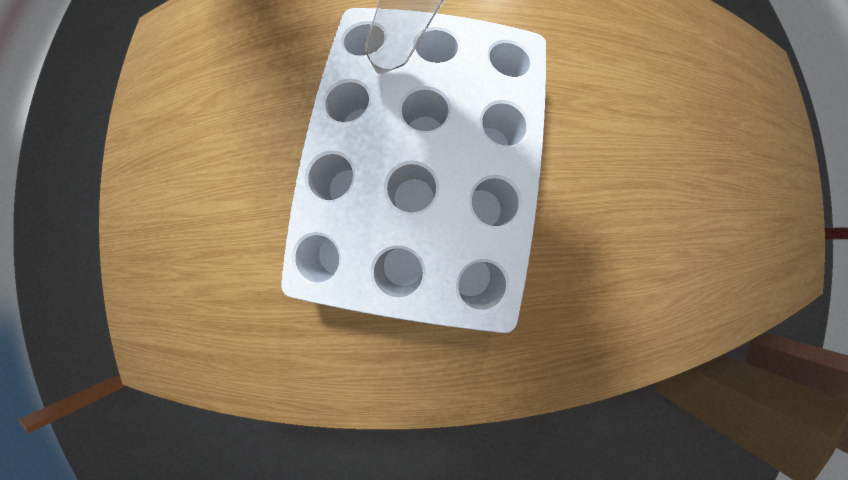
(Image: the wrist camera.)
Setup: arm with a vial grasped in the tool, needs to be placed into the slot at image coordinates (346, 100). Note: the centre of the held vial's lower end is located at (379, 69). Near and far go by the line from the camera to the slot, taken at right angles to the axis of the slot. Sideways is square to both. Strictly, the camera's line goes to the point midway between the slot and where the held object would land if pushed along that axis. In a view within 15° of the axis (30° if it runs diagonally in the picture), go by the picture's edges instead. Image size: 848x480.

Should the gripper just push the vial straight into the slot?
Not yet. Swing the vial's top 17° to the left and 8° away from the viewer, pivoting on its lower end. Shift the vial 27.7 mm to the left and 9.5 mm toward the viewer. Then guide it straight in.
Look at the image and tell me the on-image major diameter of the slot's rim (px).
46 px
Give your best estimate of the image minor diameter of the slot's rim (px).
38 px
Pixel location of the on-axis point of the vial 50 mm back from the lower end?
(399, 24)
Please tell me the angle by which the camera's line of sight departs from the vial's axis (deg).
32°
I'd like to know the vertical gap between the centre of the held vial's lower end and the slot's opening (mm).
5.4 mm
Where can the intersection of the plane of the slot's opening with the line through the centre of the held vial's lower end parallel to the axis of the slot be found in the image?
(380, 73)
